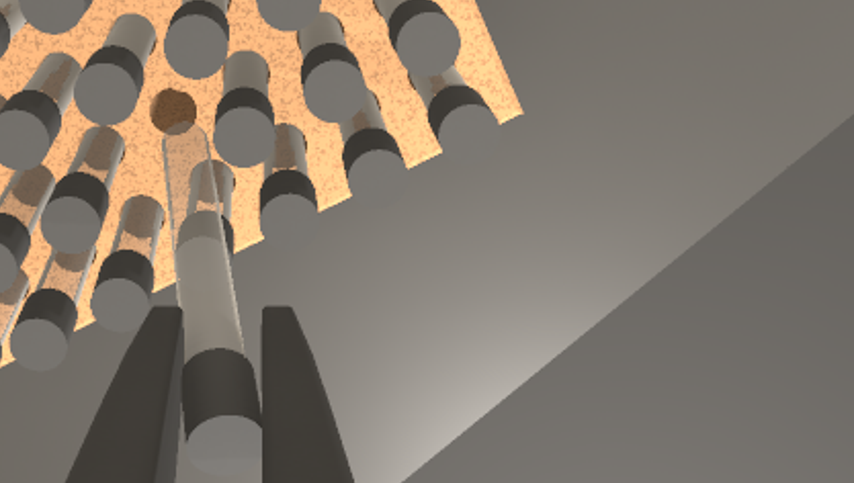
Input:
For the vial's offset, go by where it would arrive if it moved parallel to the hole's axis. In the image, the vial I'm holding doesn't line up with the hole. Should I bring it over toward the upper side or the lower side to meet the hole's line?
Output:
lower

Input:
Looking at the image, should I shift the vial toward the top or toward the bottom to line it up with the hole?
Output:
Shift it toward the bottom of the image.

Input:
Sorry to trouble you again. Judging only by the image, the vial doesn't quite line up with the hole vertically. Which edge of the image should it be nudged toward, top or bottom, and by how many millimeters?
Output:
Bottom, 0.8 mm

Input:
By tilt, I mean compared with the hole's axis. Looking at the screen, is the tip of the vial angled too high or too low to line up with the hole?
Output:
Too high

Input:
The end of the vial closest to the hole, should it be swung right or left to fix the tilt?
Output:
It should be swung right.

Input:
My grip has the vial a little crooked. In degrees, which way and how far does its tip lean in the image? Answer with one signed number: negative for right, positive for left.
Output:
6°

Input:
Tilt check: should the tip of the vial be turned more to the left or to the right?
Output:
right

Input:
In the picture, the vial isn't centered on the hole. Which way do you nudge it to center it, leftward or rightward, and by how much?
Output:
Leftward, 3.9 mm
